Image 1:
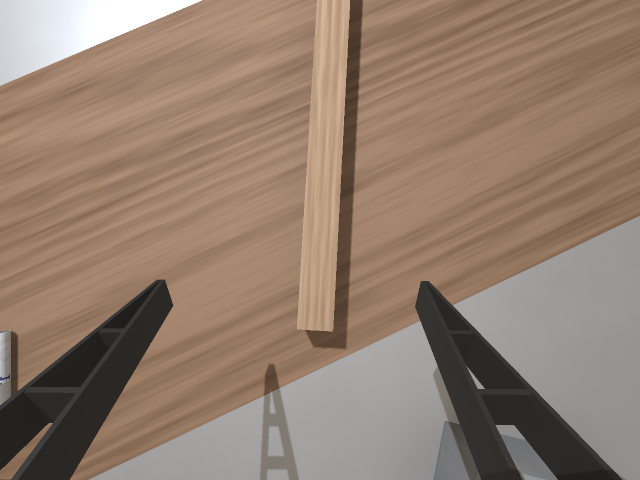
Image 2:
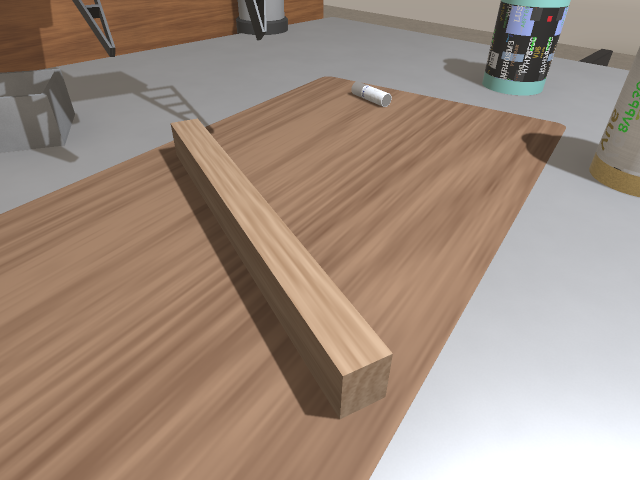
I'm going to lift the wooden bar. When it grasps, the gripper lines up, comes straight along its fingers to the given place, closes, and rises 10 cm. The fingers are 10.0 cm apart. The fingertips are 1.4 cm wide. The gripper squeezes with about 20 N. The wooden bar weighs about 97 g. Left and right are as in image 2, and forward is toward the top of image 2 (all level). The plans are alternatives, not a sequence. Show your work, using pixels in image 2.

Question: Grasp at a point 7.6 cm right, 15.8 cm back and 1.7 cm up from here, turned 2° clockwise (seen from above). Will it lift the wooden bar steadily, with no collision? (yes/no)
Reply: Open fingertips: (150, 116) and (399, 76)
Their height above the table: 10.7 cm
Way in: clear.
Between the pads: nothing. They close 9.3 cm short of it.
Answer: no

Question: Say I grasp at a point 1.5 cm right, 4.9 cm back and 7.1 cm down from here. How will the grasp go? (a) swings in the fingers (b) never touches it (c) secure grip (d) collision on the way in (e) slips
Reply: Open fingertips: (139, 188) and (279, 155)
Their height above the table: 1.9 cm
Way in: clear.
The fingers overlap it by 1.5 cm from their tips.
Width at the pads: 2.2 cm
Once gripped, the pads press on it head-on.
Weight: about 97 g
Center of mass: (244, 217)
The pads can hold that.
Answer: c

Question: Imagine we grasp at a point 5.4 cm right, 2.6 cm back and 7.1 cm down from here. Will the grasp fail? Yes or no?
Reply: Open fingertips: (208, 173) and (332, 143)
Their height above the table: 1.9 cm
Way in: a finger hits the wooden bar at (197, 154).
Answer: Yes

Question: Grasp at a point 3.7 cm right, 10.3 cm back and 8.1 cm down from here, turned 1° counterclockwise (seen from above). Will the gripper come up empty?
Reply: Open fingertips: (151, 254) and (307, 205)
Their height above the table: 0.9 cm
Way in: clear.
The fingers overlap it by 2.7 cm from their tips.
Width at the pads: 2.2 cm
Once gripped, the pads press on it head-on.
Weight: about 97 g
Center of mass: (244, 217)
The pads can hold that.
Answer: No.

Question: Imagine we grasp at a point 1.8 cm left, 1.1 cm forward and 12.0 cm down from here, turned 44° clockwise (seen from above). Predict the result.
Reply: Open fingertips: (144, 182) and (251, 196)
Their height above the table: -3.0 cm
Way in: a finger hits the table at (262, 149).
Answer: A finger hits the table on the way in.
